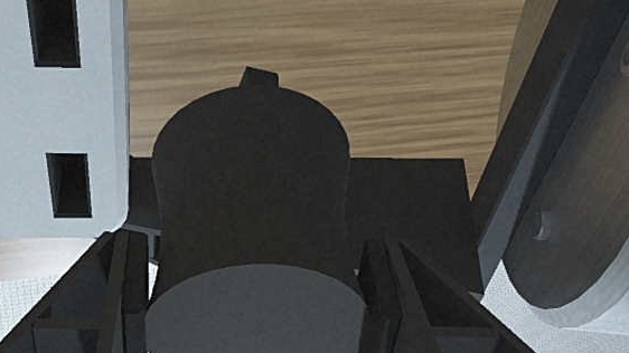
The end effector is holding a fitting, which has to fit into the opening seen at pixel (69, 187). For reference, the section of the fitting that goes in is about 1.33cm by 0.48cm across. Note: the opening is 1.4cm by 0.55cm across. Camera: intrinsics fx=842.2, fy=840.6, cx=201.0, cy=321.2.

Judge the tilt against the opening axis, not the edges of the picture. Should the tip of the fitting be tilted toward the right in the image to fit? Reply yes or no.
no

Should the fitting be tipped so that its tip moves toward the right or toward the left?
Its tip should move toward the left.

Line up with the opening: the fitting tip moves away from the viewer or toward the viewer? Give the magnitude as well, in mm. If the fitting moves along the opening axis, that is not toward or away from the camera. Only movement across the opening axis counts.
20 mm away

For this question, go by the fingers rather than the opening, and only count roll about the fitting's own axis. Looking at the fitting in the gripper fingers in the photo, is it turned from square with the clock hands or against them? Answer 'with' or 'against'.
with

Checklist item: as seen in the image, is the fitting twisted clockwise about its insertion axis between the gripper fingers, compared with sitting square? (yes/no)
Yes

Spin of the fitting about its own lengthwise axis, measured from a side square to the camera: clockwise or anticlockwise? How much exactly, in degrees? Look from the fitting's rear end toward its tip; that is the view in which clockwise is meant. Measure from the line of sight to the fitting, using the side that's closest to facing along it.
19 degrees clockwise

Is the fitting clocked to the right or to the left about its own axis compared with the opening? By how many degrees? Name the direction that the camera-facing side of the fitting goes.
12 degrees right

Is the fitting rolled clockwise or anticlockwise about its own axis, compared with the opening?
Clockwise

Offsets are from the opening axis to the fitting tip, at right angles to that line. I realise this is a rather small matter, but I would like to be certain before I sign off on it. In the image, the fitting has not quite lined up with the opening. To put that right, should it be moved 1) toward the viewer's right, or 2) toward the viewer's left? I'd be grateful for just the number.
2

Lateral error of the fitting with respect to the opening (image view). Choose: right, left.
Right

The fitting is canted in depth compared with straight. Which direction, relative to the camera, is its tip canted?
Toward the camera

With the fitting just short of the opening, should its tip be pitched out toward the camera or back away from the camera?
Back away from the camera

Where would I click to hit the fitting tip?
[248, 101]

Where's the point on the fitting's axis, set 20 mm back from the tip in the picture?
[251, 202]

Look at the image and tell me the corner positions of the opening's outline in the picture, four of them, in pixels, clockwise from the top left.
[49, 155], [83, 156], [88, 216], [56, 215]

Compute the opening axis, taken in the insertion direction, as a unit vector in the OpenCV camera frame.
[-0.03, -0.80, 0.59]

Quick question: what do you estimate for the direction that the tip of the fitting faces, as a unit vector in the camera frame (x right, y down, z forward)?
[0.01, -0.83, 0.55]

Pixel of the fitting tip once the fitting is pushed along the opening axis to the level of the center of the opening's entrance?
[247, 94]
